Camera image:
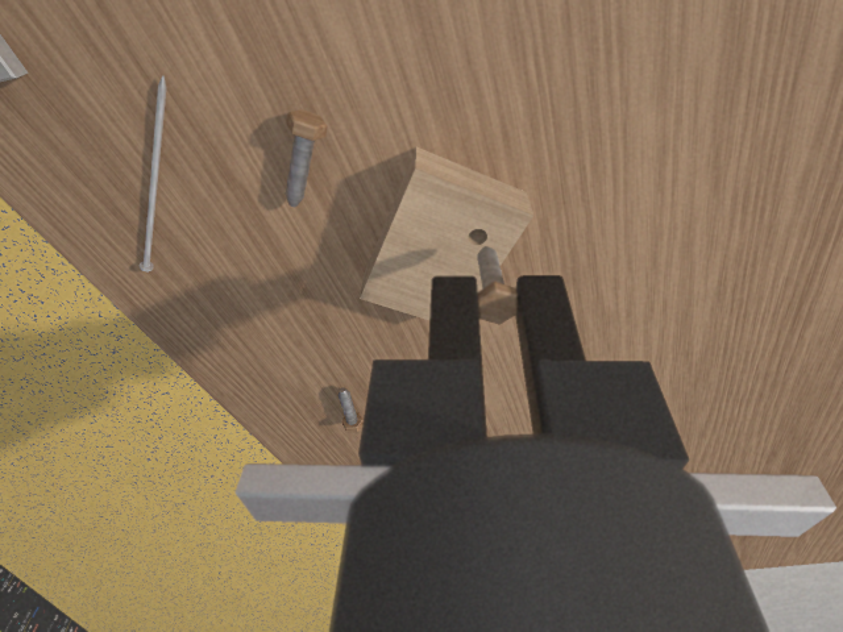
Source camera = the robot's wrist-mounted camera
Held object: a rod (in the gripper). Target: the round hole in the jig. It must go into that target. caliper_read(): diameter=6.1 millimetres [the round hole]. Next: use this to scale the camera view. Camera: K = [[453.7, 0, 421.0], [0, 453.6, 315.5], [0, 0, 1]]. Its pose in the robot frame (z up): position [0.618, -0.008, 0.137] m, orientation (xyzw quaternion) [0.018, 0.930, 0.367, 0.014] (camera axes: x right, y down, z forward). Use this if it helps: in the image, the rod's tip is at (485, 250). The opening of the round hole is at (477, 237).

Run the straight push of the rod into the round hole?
No. Swing the rod's rear end 5 degrees away from the viewer, pivoting on its leading end. Shift the rod 2 mm to the left and 1 mm away from the viewer. Then push it straight in.
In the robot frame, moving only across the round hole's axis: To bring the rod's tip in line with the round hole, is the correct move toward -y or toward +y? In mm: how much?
+y, 1 mm
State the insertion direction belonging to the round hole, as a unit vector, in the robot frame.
[0.00, 0.00, -1.00]
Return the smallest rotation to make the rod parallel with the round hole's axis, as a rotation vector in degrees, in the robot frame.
[-5, 0, 0]
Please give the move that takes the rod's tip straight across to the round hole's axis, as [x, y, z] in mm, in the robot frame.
[1.7, 1.4, 0.0]
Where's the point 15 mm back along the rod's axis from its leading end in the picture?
(491, 277)
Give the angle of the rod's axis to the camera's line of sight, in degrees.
30 degrees
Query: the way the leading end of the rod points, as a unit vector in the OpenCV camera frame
[0.01, -0.61, 0.79]
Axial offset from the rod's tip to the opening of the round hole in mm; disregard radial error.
9 mm
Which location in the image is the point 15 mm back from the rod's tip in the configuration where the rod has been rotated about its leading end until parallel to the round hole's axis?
(490, 281)
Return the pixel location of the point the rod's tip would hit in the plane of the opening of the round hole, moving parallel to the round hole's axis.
(483, 233)
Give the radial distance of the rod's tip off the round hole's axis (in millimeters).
2 mm
